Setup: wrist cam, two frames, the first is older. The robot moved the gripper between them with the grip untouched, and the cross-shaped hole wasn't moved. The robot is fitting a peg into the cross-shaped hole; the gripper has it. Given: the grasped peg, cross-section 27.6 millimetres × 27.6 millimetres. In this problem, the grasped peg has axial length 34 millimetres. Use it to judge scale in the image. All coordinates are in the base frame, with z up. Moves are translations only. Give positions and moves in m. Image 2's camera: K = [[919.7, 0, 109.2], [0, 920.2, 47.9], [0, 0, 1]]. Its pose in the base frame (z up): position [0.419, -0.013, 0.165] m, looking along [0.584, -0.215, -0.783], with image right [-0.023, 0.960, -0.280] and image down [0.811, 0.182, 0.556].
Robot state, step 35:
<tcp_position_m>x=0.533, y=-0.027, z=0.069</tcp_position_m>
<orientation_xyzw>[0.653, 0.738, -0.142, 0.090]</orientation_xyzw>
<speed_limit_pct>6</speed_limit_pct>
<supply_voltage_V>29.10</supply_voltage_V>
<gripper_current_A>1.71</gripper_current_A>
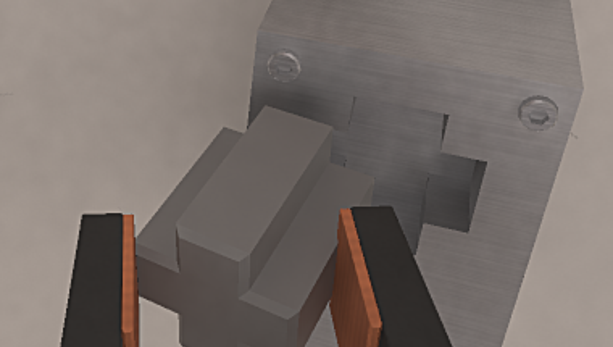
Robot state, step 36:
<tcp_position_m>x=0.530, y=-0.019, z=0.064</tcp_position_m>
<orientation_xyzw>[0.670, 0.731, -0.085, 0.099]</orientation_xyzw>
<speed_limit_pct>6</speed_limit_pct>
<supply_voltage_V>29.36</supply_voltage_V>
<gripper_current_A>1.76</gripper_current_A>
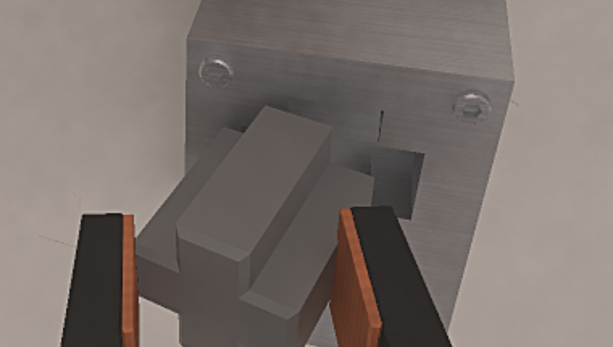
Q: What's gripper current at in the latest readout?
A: 1.76 A
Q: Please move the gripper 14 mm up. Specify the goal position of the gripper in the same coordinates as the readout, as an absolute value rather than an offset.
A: x=0.530, y=-0.019, z=0.078
